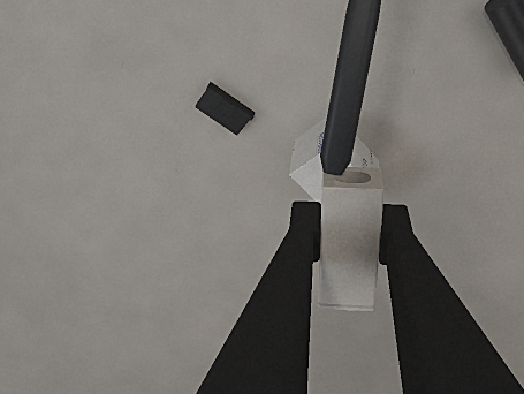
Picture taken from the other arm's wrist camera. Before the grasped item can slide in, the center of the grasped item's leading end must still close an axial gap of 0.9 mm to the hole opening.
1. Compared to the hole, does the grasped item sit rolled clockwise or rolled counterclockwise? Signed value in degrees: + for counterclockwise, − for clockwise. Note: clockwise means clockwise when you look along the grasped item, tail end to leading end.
-8
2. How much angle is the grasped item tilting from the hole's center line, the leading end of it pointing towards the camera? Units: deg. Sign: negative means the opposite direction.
12
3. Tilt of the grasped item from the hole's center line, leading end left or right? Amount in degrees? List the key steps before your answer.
Leading end at (332, 173)
30 mm back along its center line: (354, 56)
If it were straight, that would be at (336, 58)
The difference has a component of 17.5 px right
At about 4.21 px/mm, that's 17.5 / 4.21 = 4.2 mm
Its tail end leans asin(4.2 / 30) = 8° that way, so its leading end points left
=> Left, 8°
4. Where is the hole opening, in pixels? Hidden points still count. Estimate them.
(352, 177)
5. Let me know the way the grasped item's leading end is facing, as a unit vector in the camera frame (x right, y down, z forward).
[-0.16, 0.96, 0.24]
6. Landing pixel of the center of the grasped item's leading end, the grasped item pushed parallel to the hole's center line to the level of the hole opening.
(332, 176)
